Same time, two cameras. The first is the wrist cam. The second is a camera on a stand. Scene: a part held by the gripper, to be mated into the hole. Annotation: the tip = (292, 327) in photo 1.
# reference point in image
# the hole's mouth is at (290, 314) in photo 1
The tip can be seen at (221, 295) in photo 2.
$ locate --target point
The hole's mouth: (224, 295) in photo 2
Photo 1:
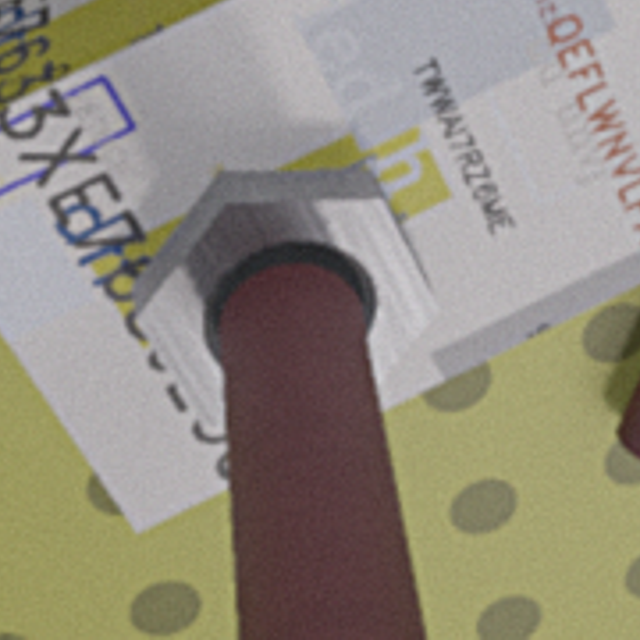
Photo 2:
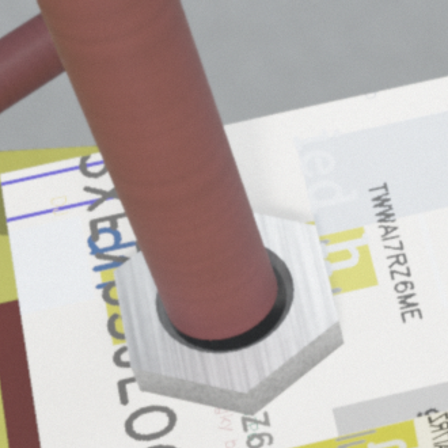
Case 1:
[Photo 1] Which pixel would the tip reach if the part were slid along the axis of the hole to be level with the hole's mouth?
(290, 321)

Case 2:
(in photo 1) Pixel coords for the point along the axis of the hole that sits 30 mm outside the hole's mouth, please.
(350, 543)

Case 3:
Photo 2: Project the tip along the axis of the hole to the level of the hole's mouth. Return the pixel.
(223, 300)

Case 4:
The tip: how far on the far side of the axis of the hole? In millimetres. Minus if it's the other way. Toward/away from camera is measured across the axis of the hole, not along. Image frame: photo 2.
-1

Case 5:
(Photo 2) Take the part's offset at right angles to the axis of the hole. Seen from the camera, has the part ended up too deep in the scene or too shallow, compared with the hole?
Too shallow

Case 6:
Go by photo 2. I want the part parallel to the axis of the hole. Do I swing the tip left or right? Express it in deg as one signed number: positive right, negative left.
-2

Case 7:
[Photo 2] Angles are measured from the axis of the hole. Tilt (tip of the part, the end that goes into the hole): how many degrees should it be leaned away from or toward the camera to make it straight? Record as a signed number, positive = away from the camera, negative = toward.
7°

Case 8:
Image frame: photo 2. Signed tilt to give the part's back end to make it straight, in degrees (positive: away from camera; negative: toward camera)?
-7°

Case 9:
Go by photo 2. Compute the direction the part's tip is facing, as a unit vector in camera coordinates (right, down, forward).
[0.10, 0.57, 0.82]

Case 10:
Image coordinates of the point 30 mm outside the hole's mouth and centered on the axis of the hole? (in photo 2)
(177, 143)

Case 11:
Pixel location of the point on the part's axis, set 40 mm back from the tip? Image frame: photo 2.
(131, 59)

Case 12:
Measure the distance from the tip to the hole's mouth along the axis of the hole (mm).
1 mm

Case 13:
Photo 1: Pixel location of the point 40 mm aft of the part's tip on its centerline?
(331, 631)

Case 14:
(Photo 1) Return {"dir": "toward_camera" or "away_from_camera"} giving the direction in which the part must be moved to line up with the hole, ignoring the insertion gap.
{"dir": "toward_camera"}

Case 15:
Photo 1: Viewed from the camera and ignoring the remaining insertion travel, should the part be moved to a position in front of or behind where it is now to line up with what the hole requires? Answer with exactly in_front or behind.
in_front
